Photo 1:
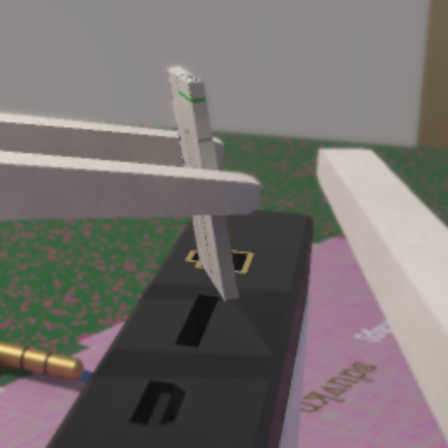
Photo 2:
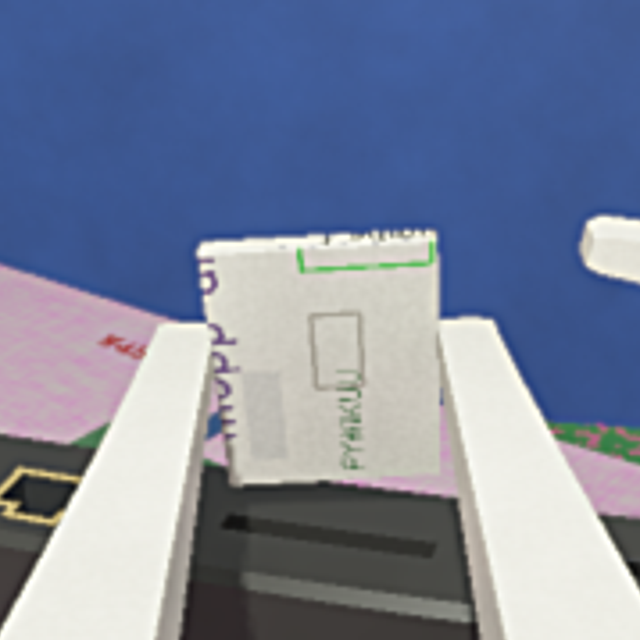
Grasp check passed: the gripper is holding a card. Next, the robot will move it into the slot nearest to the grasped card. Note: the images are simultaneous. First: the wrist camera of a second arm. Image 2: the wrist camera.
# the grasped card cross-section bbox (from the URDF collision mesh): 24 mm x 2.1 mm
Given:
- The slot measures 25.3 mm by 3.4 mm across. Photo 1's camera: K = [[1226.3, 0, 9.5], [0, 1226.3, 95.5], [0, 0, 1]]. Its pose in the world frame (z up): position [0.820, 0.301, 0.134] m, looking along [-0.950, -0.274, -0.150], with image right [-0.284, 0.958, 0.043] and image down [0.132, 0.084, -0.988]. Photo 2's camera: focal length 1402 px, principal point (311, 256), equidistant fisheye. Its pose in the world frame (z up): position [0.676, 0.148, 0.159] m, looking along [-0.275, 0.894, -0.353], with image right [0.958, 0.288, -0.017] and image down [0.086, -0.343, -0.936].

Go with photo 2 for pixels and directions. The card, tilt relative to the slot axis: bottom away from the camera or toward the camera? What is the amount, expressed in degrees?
away, 13°
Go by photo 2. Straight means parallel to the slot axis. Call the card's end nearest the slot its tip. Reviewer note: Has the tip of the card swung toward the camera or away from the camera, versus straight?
The tip has swung 13° away from the camera.
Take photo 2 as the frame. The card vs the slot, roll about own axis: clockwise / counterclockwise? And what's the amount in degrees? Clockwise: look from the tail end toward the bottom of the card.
counterclockwise, 16°
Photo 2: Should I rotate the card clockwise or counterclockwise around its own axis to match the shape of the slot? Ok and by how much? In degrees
clockwise, 16°
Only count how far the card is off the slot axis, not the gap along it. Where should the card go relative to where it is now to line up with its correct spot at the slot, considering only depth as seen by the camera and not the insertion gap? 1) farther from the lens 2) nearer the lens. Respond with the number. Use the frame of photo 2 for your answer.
2
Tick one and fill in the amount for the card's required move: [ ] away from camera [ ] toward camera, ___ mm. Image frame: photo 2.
Toward camera, 2.4 mm
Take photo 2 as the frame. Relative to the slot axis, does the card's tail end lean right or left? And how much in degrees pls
left, 3°
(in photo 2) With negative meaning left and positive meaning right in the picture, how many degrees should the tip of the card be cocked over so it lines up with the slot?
-3°
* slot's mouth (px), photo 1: (198, 319)
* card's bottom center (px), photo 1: (218, 279)
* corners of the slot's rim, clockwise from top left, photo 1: (198, 294), (219, 297), (198, 347), (174, 344)
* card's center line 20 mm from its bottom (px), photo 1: (196, 151)
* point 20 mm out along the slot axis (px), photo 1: (207, 192)
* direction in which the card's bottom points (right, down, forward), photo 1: [0.18, 0.98, 0.10]
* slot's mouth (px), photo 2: (327, 535)
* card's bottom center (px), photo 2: (334, 475)
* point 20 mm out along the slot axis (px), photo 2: (325, 380)
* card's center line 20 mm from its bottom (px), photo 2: (324, 336)
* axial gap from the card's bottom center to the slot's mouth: 6.8 mm
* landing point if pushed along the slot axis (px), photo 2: (335, 524)
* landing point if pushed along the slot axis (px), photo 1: (215, 322)
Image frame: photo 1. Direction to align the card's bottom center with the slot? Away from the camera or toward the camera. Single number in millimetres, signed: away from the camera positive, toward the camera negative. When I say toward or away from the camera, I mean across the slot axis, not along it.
0.5
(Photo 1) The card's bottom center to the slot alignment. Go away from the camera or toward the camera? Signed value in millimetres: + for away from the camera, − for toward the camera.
0.5
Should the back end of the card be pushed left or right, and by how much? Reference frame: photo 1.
Right, 13°
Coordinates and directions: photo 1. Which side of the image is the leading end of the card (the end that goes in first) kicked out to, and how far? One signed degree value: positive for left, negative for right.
-13°
